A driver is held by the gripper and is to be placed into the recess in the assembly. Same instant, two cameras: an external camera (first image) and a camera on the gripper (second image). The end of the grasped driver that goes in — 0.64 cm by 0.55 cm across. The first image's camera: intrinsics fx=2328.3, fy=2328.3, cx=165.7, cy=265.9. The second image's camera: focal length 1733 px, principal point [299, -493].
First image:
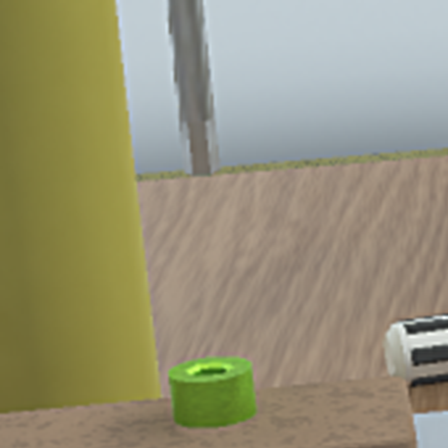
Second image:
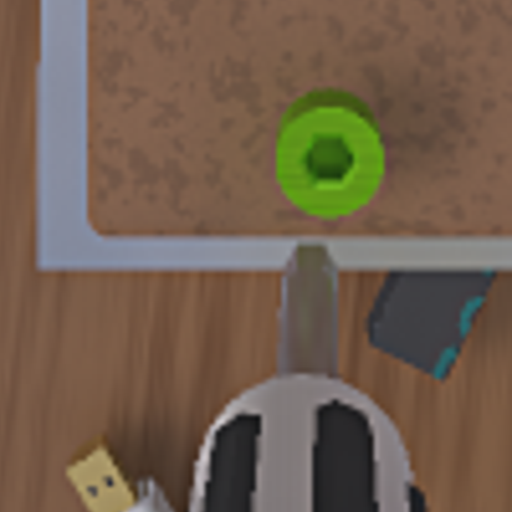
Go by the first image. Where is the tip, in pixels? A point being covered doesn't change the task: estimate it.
[202, 172]
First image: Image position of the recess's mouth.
[209, 369]
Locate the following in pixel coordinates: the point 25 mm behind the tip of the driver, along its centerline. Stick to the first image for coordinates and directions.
[187, 33]
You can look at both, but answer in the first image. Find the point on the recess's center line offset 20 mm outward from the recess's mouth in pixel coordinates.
[197, 261]
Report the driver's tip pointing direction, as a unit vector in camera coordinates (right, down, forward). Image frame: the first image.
[0.11, 0.95, 0.31]
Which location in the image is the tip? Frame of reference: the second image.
[310, 267]
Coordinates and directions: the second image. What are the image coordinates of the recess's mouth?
[329, 162]
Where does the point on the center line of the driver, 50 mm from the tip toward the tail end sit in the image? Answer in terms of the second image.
[304, 452]
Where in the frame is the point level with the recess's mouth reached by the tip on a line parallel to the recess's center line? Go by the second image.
[310, 163]
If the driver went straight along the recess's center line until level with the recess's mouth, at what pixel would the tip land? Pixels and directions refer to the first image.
[224, 367]
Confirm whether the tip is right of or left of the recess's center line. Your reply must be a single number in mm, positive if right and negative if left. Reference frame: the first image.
2.7
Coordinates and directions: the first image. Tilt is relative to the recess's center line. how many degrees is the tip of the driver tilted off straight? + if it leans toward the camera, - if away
-4°
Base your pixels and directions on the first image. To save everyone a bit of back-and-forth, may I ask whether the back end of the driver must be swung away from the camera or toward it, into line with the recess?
Away
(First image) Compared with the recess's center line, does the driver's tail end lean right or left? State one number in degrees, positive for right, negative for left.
0
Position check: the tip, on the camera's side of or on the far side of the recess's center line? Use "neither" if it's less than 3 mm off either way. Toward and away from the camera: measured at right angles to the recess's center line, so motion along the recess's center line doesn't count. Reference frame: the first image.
neither
